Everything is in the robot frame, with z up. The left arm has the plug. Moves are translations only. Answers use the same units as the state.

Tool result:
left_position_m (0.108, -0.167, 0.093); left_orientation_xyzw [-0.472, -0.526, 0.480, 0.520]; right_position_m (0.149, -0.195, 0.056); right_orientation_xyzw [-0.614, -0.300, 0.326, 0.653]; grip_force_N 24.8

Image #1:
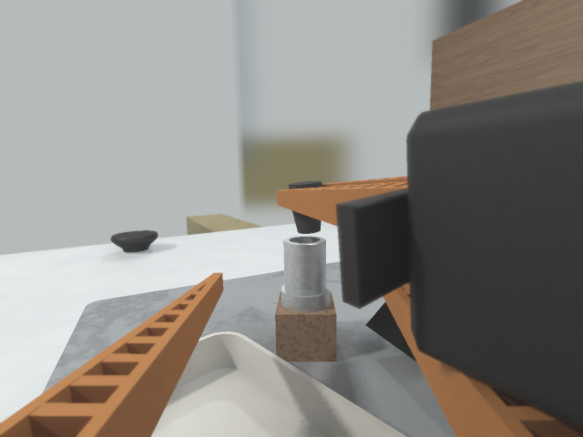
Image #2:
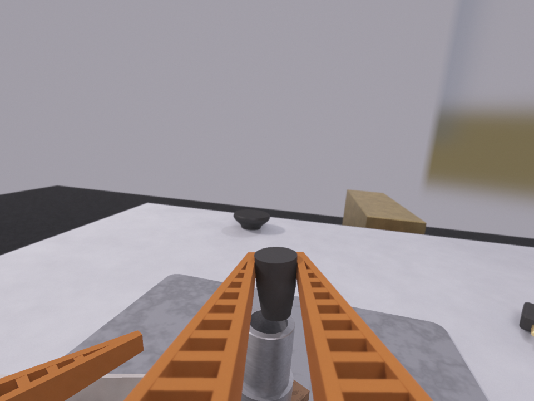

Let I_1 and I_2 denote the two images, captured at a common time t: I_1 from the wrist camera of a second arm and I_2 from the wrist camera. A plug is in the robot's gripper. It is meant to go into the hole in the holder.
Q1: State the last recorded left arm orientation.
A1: [-0.472, -0.526, 0.480, 0.520]
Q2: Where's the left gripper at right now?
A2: (0.108, -0.167, 0.093)
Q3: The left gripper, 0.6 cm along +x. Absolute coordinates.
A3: (0.114, -0.167, 0.093)
